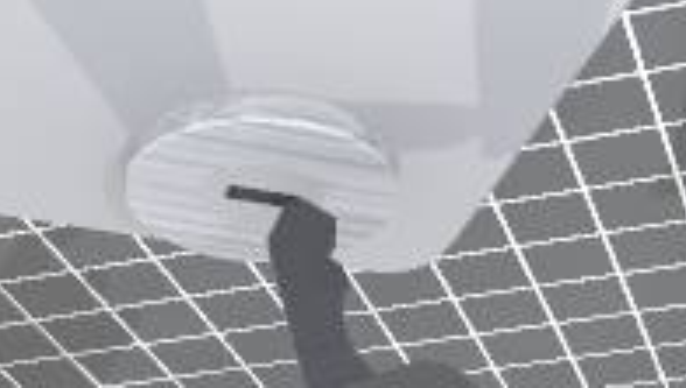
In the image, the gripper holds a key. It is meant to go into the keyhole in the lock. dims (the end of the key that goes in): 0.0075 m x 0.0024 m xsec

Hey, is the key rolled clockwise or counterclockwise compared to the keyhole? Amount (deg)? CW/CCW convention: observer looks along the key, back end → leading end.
18.7° counterclockwise
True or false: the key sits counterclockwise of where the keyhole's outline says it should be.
True.
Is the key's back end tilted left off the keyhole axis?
No
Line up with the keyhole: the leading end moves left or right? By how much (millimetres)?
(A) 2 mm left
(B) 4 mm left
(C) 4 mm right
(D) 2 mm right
B
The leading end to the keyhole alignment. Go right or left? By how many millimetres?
4 mm left
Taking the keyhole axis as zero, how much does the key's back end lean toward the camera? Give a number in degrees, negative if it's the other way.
2.2
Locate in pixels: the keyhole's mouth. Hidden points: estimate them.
(261, 196)
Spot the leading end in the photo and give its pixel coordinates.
(294, 207)
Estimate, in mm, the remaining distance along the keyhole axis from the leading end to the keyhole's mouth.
2 mm
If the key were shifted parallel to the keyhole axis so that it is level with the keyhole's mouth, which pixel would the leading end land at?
(294, 193)
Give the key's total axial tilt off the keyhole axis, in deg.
18.0
